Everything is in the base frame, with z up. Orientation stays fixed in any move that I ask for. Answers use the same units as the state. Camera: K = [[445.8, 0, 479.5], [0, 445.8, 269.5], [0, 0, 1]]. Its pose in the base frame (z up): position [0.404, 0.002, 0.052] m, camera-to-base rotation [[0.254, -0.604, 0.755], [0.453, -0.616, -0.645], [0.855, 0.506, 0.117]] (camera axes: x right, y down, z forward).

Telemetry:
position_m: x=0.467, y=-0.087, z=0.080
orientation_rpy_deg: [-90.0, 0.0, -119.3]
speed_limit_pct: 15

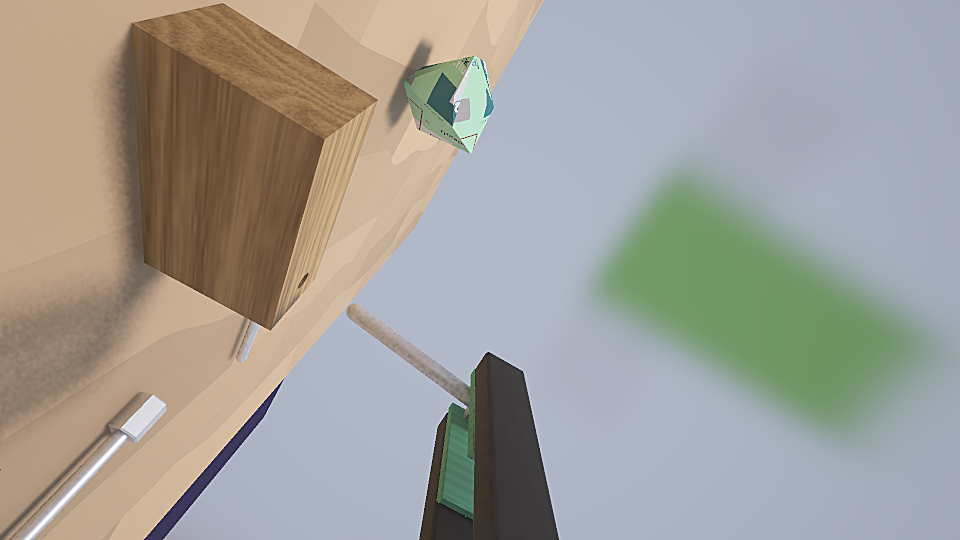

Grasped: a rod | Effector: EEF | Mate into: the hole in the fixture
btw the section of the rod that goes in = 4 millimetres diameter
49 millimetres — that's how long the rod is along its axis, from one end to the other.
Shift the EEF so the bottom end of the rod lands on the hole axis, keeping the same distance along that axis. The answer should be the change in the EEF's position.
x=-0.001, y=0.002, z=0.000
